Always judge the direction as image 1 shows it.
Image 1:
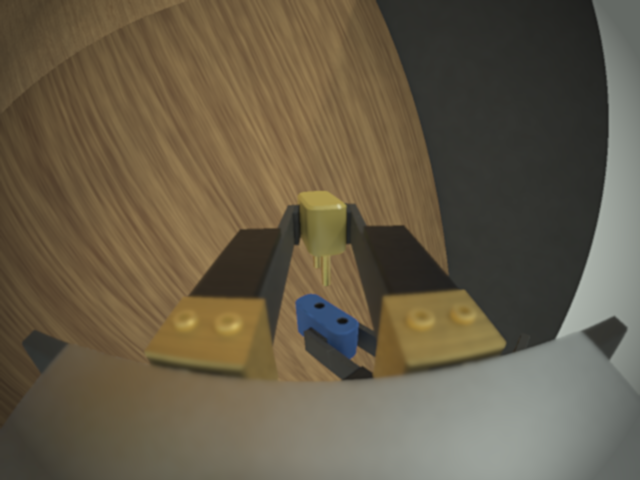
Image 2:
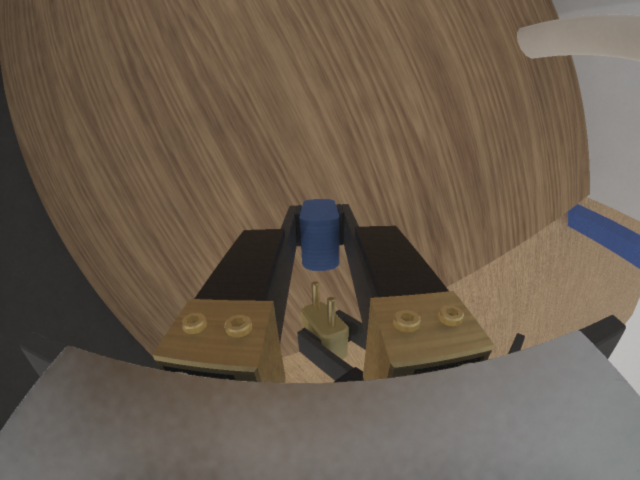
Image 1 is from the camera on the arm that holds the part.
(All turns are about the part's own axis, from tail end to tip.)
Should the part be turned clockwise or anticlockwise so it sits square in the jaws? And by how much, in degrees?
14° clockwise
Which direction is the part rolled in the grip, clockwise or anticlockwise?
anticlockwise
